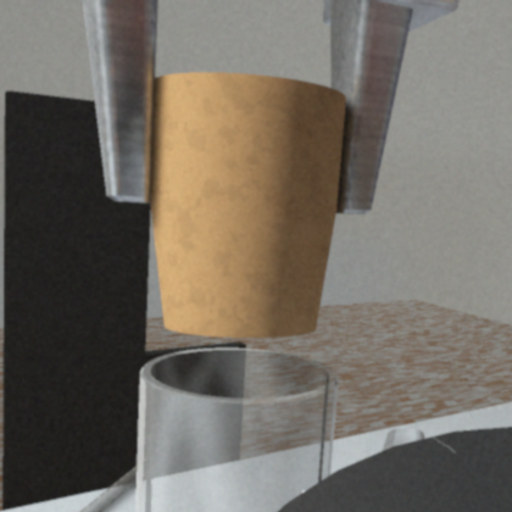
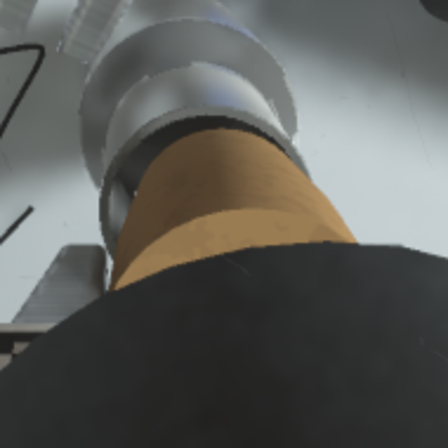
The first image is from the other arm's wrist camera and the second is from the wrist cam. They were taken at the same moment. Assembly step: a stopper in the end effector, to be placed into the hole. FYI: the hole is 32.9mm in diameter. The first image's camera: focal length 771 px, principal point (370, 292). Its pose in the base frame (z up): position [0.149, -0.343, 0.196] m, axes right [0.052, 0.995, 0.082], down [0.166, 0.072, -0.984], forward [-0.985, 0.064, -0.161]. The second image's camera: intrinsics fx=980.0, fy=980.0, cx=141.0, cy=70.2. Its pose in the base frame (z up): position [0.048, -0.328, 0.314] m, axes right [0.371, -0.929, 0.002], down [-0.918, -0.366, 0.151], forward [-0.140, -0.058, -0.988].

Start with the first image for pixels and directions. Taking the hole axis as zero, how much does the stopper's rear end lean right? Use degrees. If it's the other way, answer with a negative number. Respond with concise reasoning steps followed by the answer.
Leading end at (241, 327)
30 mm back along its center line: (246, 159)
If it were straight, that would be at (250, 159)
The difference has a component of 4.1 px left
At about 5.75 px/mm, that's 4.1 / 5.75 = 0.7 mm
Its rear end leans asin(0.7 / 30) = 1° that way, so its leading end points right
Answer: -1
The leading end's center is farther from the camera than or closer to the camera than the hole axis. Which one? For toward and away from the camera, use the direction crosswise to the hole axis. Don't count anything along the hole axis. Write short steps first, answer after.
The first image: leading end at (241, 327), hole at (241, 371)
The second image: leading end at (220, 210), hole at (207, 211)
Let g be the gap along the axis, d the offset away from the first image's camera, and s the offset to the right in the first image
s ≈ -0.5 mm
In the first image it looks 8.0 mm out along the axis: 0.96 g + 0.27 d = 8.0
In the second image it looks 0.3 mm out along the axis: 0.3 g + 0.83 d - 0.47 s = 0.3
Solving: g = 9.3 mm, d = -3.3 mm
Answer: closer
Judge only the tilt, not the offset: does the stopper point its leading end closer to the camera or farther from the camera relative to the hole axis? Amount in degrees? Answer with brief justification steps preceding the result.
If it were straight, the stopper would be seen about 78° from end-on
It's seen about 83° from end-on
Its rear end leans 83 - 78 = 5° farther from the camera, so its leading end points closer to the camera
Answer: 5° closer
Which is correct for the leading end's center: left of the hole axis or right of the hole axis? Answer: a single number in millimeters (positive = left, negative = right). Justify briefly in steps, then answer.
Leading end at (241, 327), hole at (241, 371)
Gap along the axis ≈ 9.2 mm
Pushed straight in, it lands at (238, 376)
Its miss has a component of 2.8 px left
Scale that way ≈ 5.47 px/mm
Offset = 2.8 / 5.47 = 0.5 mm
Answer: 0.5
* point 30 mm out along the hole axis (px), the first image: (250, 211)
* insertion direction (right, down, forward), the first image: [-0.08, 0.98, 0.16]
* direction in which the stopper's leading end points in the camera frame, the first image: [-0.05, 1.00, 0.08]
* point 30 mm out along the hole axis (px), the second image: (222, 276)
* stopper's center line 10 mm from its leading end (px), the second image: (225, 236)
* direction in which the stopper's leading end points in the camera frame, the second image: [0.00, -0.24, 0.97]
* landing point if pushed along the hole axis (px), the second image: (216, 194)
